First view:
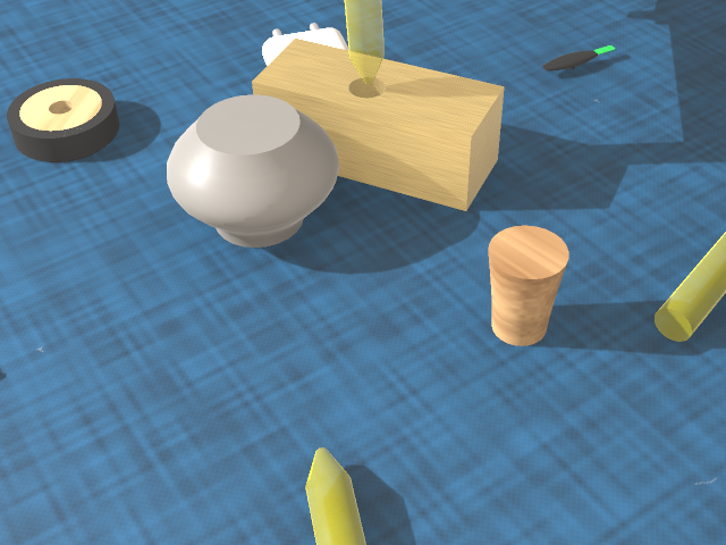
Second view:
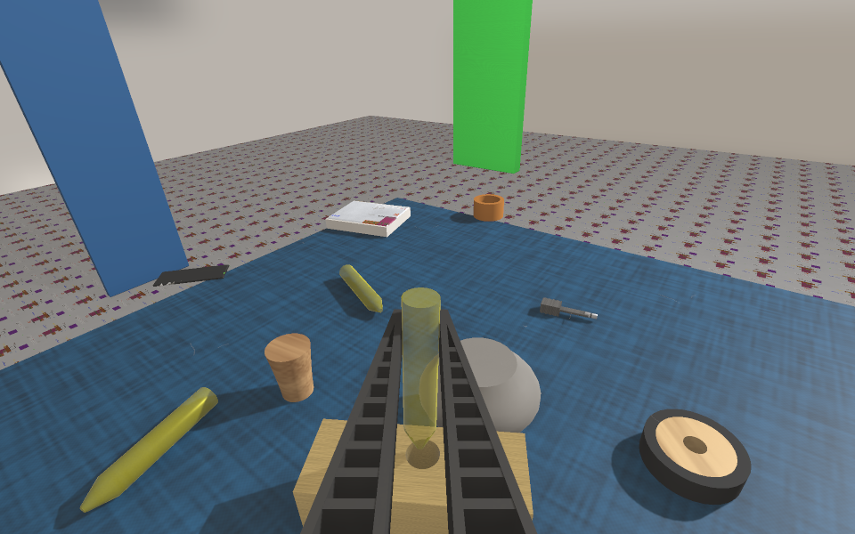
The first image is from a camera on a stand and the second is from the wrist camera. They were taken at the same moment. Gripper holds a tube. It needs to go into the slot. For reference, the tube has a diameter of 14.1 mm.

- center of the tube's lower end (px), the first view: (369, 81)
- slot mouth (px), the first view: (367, 87)
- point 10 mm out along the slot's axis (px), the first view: (366, 66)
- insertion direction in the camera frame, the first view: [0.02, 0.73, 0.69]
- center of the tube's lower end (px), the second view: (419, 446)
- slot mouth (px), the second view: (422, 453)
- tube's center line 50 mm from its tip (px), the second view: (420, 356)
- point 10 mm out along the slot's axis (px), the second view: (422, 438)
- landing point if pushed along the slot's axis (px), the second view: (420, 451)
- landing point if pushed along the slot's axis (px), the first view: (369, 89)
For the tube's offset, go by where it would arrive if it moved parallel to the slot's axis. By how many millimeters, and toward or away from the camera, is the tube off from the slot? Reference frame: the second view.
1 mm away from the camera.
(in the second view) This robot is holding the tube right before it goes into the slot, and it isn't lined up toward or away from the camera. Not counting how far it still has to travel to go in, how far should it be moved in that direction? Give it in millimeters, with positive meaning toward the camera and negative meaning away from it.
+1 mm
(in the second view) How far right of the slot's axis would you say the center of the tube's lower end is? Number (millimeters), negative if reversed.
-1
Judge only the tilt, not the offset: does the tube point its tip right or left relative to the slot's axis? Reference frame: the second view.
left
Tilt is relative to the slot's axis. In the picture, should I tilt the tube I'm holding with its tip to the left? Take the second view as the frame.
No
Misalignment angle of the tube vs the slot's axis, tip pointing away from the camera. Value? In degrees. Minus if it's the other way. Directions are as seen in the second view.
-1
